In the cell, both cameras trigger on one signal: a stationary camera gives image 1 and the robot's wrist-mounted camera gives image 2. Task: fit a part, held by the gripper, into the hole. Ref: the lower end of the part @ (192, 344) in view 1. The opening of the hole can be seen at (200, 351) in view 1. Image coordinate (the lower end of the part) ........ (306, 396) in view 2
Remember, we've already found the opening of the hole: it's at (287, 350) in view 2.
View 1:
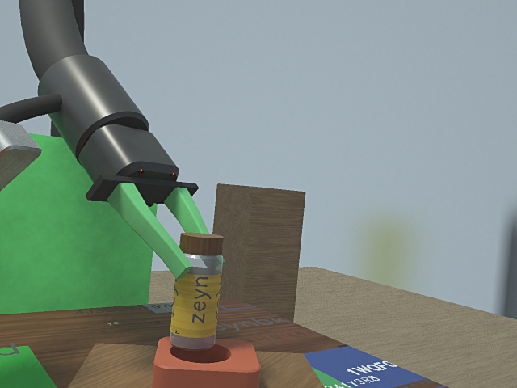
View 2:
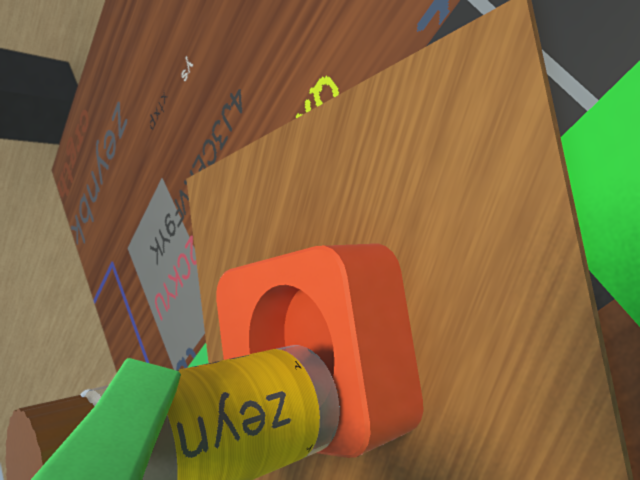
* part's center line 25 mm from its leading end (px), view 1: (195, 308)
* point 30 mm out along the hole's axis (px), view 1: (205, 307)
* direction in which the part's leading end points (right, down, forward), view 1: [-0.09, 1.00, 0.01]
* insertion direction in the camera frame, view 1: [-0.09, 1.00, 0.01]
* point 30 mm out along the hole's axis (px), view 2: (204, 368)
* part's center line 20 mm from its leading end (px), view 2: (252, 413)
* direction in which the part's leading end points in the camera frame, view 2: [0.72, -0.02, 0.70]
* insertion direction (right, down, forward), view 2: [0.72, -0.02, 0.70]
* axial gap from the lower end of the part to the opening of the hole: 0.2 mm
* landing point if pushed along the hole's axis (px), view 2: (306, 396)
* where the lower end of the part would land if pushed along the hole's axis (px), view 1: (192, 344)
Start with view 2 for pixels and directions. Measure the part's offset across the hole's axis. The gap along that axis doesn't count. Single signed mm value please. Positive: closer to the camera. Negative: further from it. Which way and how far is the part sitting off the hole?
3.7
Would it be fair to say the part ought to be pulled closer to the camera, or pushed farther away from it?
pushed
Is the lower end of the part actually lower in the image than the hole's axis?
yes
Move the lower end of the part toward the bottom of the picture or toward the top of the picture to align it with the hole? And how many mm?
14.8 mm up
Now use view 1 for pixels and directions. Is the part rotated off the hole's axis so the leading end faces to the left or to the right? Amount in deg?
0°
